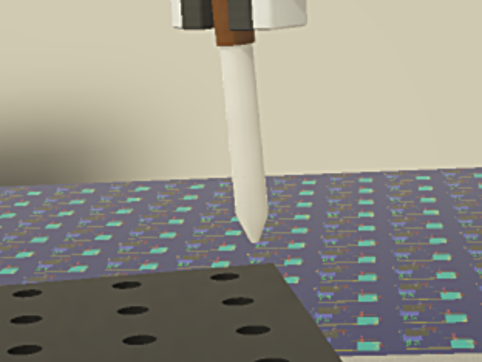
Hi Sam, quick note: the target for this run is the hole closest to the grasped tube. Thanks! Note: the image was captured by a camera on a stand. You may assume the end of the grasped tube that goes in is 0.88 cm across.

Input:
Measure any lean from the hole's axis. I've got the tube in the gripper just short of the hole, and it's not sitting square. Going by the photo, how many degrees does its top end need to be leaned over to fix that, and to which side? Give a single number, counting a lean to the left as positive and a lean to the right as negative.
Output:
-2°
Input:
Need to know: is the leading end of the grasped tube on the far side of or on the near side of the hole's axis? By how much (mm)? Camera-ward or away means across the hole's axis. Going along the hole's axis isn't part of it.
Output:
Far side, 1.4 mm
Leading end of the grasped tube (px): [254, 241]
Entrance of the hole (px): [253, 330]
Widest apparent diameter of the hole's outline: 35 px
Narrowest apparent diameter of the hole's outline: 10 px
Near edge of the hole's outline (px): [253, 335]
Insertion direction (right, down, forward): [0.06, 0.98, 0.19]
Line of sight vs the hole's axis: 74°
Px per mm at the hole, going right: 3.6
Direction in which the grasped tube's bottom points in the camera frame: [0.10, 0.97, 0.21]
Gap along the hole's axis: 24.7 mm
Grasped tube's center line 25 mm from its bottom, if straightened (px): [250, 151]
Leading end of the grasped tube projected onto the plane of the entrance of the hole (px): [259, 328]
